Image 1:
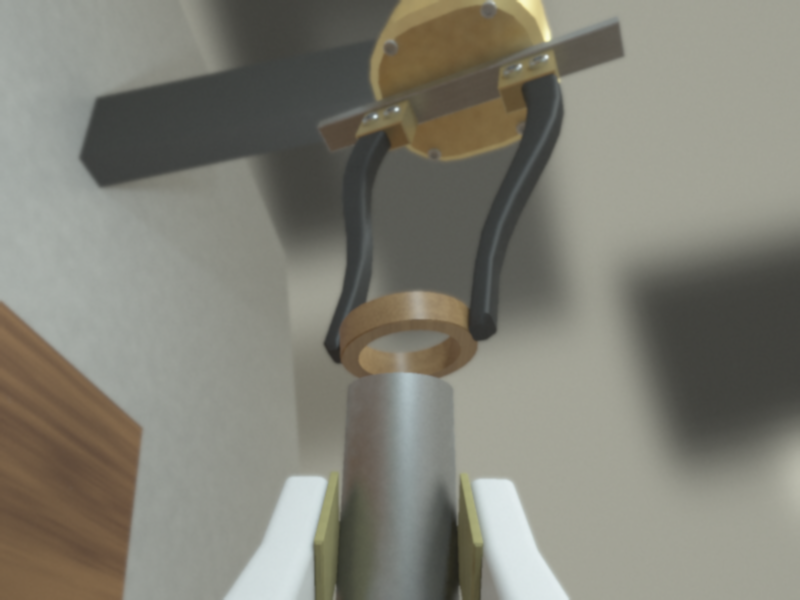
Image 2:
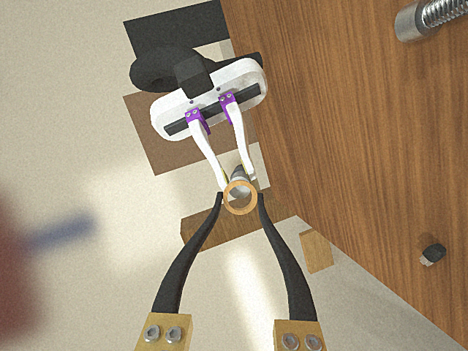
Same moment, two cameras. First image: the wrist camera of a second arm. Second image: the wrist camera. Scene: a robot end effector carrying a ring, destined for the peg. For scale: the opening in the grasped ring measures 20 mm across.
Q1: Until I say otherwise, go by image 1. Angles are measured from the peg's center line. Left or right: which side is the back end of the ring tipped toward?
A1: Left
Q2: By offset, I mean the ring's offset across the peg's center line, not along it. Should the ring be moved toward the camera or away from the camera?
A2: toward the camera
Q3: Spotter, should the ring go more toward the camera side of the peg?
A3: Yes
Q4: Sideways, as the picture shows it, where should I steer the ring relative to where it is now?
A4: Further left
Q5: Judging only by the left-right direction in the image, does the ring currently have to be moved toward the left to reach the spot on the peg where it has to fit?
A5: Yes
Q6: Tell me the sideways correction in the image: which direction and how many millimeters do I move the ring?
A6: Left, 1.7 mm
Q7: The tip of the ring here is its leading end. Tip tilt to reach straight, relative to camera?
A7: 6° away from the camera.
